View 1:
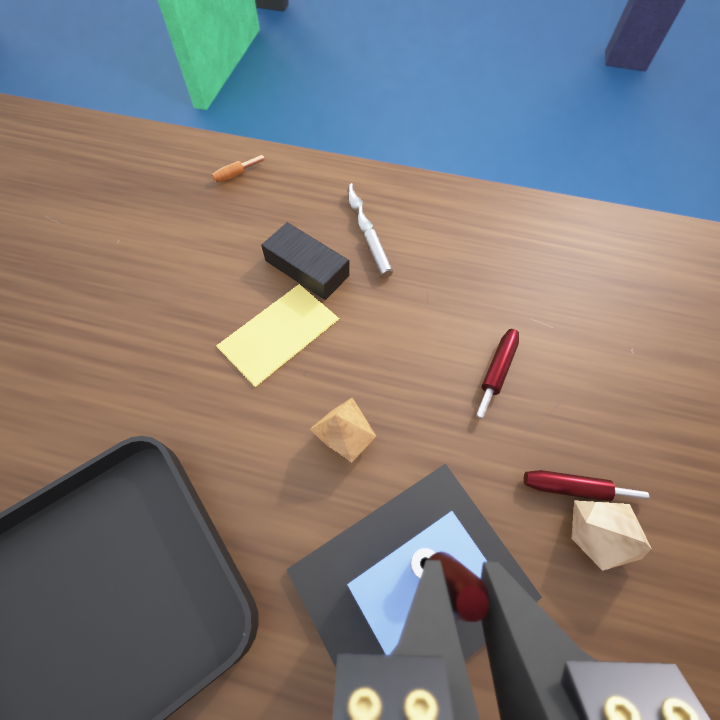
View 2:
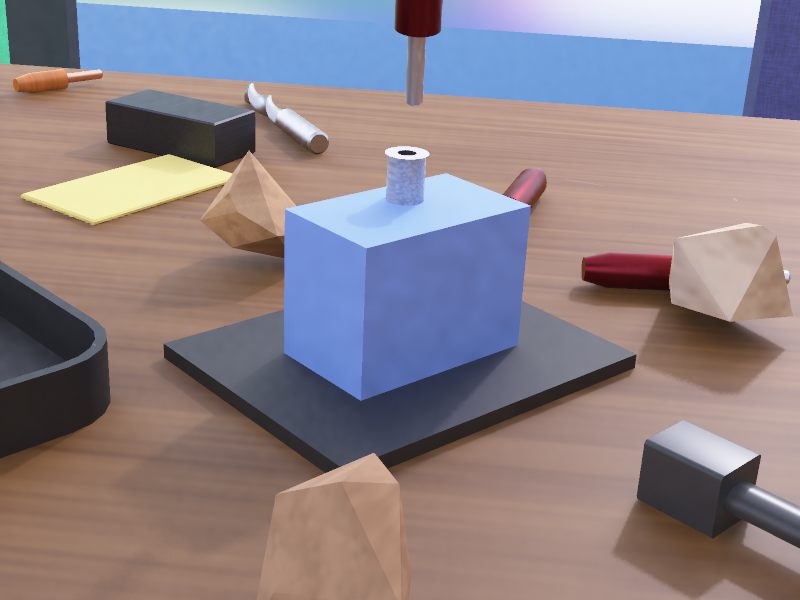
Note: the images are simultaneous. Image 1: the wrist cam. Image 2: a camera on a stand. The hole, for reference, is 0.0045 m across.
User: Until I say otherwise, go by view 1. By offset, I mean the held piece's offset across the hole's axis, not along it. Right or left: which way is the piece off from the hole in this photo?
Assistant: It's off to the right.
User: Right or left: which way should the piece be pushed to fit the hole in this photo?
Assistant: It should be pushed to the left.
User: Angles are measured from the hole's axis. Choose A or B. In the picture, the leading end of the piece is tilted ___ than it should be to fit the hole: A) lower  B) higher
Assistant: B
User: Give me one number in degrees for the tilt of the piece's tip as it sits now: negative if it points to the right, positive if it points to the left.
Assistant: -2°
